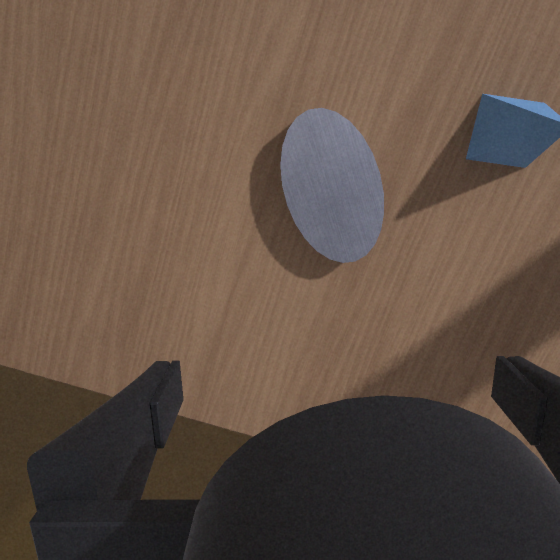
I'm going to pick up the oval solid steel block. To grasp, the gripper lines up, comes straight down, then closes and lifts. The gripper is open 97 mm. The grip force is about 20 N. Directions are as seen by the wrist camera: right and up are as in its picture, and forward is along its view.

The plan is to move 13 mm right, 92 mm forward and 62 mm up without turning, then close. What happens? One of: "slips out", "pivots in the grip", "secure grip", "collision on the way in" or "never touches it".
secure grip

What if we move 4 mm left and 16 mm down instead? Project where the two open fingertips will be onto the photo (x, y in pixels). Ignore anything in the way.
(170, 431) and (481, 428)

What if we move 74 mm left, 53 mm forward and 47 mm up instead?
(39, 244) and (260, 240)
